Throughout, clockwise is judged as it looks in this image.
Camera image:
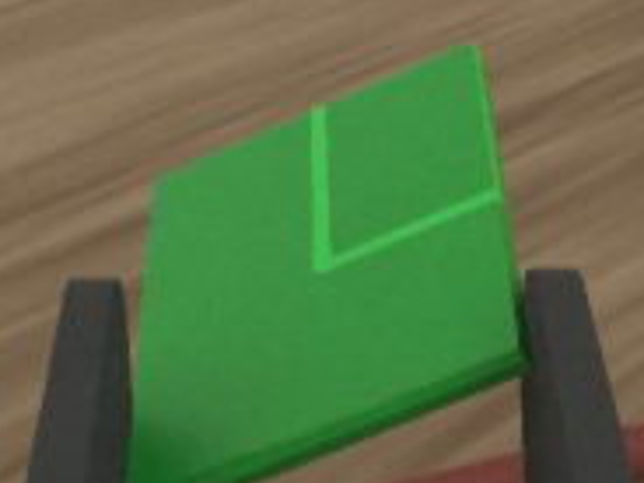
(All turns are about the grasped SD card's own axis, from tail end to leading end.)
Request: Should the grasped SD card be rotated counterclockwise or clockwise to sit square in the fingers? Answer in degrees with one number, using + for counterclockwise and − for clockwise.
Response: -25
